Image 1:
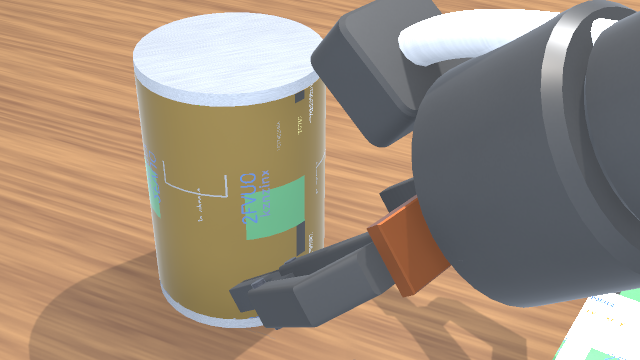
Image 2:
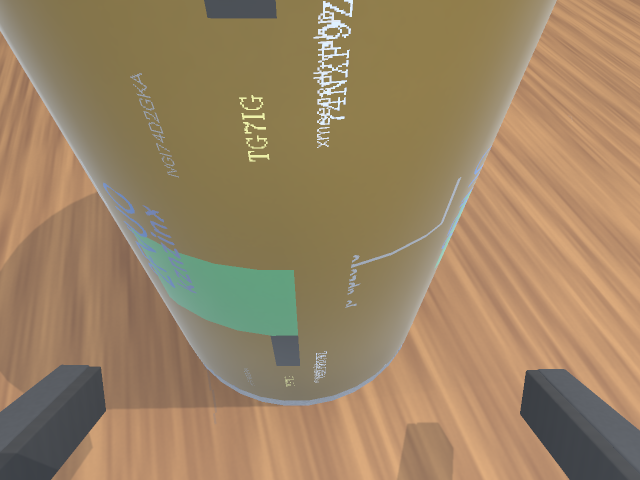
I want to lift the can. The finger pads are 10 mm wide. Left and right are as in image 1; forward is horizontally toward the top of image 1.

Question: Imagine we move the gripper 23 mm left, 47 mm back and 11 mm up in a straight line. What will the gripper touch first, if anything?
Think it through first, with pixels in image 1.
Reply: Path of the gripper's tip: [321, 244] to [258, 299]
Height above the table: 35 mm to 46 mm
Nothing is in the way.
Answer: Nothing
